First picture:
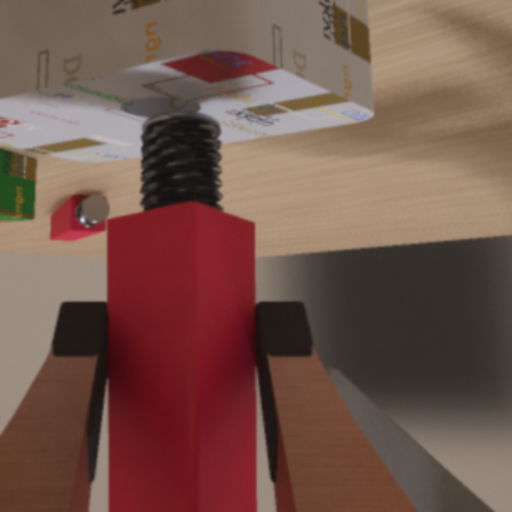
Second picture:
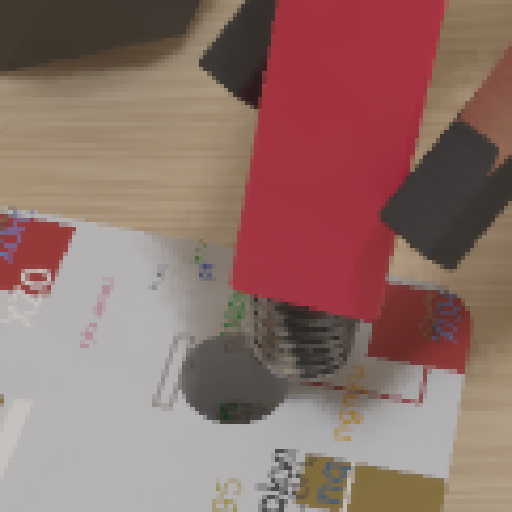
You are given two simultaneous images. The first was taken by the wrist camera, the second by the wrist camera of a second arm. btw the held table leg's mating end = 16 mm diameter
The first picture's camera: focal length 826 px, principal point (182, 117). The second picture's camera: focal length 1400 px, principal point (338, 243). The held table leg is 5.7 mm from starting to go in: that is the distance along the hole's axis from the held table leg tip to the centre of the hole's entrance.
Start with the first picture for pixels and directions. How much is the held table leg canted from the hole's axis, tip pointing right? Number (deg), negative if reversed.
0

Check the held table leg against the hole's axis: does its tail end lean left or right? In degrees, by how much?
0 deg

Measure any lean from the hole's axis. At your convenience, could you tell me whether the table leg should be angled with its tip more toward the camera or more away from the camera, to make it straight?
Toward

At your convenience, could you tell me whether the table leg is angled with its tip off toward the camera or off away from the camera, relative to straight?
Away

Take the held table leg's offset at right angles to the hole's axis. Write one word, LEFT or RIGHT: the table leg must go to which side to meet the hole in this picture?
LEFT

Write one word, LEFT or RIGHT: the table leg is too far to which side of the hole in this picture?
RIGHT

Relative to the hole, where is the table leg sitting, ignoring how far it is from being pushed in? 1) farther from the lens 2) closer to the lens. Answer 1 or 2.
2

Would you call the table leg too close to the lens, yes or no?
Yes

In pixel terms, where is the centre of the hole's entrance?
(160, 107)

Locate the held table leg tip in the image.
(181, 124)

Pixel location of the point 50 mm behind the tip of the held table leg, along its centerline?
(182, 396)

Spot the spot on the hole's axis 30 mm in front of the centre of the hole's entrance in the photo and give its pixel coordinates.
(159, 254)

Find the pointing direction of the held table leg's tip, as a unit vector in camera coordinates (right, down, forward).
[-0.01, -0.93, 0.36]

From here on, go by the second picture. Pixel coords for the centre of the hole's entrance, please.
(235, 377)

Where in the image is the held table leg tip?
(299, 341)

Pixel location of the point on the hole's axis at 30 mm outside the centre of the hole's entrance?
(233, 250)

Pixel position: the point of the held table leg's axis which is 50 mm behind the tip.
(350, 81)

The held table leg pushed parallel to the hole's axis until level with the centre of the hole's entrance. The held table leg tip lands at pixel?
(298, 363)

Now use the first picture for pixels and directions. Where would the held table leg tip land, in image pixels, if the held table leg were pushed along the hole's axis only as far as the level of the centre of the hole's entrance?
(181, 96)

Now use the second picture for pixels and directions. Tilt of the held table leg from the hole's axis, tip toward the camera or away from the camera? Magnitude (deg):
toward, 4 deg

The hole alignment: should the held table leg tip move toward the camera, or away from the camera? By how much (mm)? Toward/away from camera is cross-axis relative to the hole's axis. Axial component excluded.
toward, 2.6 mm
